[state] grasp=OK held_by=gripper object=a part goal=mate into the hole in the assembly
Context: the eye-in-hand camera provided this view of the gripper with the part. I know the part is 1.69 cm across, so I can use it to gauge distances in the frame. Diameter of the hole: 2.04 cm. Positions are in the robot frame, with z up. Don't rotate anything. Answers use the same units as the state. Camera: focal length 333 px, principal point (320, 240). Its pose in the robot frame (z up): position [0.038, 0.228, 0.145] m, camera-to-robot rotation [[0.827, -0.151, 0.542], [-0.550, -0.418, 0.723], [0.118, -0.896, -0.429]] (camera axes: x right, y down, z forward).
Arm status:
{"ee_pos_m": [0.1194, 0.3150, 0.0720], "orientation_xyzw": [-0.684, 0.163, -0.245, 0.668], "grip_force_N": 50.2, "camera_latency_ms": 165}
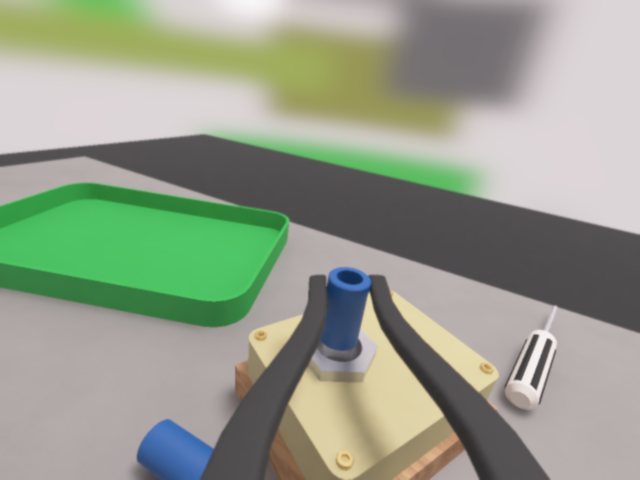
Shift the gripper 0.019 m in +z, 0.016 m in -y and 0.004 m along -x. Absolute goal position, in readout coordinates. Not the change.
[0.1154, 0.2990, 0.0910]
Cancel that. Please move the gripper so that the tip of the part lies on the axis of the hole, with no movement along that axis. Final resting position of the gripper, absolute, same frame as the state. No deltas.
[0.1189, 0.3133, 0.0720]
